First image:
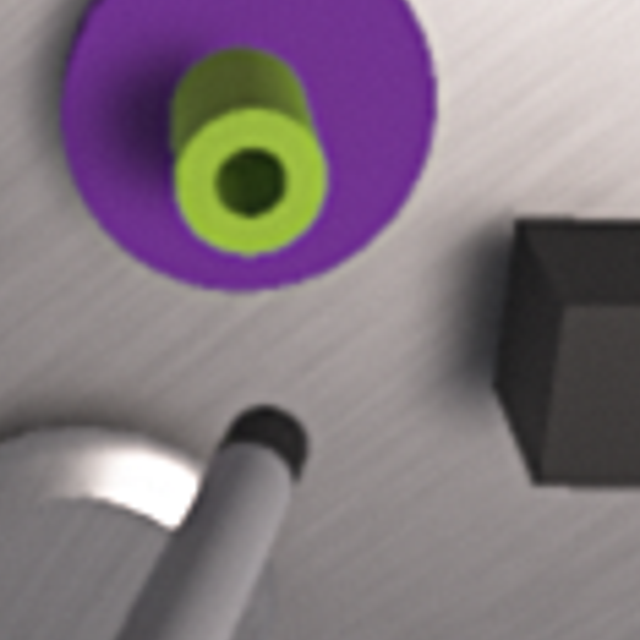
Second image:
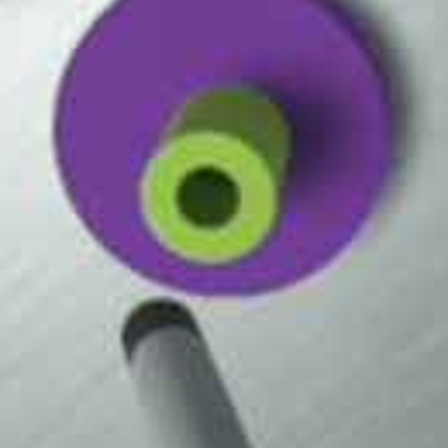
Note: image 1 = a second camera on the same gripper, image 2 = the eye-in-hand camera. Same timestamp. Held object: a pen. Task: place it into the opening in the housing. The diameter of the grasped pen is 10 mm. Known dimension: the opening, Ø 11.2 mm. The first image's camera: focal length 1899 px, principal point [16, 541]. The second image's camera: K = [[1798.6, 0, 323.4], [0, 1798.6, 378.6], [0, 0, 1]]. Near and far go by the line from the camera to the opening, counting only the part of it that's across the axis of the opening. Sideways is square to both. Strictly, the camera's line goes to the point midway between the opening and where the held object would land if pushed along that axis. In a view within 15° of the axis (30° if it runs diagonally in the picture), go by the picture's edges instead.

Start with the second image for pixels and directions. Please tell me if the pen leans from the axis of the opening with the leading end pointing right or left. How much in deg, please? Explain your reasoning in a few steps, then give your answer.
Leading end at [158, 331]
30 mm back along its center line: [194, 426]
If it were straight, that would be at [123, 425]
The difference has a component of 66.3 px right
At about 8.94 px/mm, that's 66.3 / 8.94 = 7.4 mm
Its back end leans asin(7.4 / 30) = 14° that way, so its leading end points left
=> Left, 14°
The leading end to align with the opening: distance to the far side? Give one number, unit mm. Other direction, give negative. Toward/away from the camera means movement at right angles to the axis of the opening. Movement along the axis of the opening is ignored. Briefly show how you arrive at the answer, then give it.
The second image: leading end at [158, 331], opening at [207, 197]
The first image: leading end at [268, 440], opening at [251, 182]
Let g be the gap along the axis, d the offset away from the second image's camera, and s the offset to the right in the second image
s ≈ 0.1 mm
In the second image it looks 18.1 mm out along the axis: 0.3 g + 0.95 d = 18.1
In the first image it looks 29.8 mm out along the axis: 0.32 g - 0.79 d - 0.53 s = 29.8
Solving: g = 78.9 mm, d = -5.8 mm
=> 5.8
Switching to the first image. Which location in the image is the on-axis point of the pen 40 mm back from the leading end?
[190, 603]
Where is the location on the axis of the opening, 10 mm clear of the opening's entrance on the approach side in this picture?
[254, 204]
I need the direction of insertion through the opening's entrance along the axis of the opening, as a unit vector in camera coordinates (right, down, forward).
[0.05, -0.48, 0.87]
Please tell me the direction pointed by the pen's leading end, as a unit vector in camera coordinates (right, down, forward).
[0.31, -0.45, 0.84]
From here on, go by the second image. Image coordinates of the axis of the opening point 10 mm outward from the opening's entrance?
[201, 214]
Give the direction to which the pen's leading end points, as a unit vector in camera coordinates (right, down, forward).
[-0.22, -0.38, 0.90]
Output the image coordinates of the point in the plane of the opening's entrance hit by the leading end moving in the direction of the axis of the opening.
[219, 167]
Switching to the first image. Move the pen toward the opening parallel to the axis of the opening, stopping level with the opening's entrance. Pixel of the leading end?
[235, 216]
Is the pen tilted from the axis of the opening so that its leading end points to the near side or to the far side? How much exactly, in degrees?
Far side, 4°
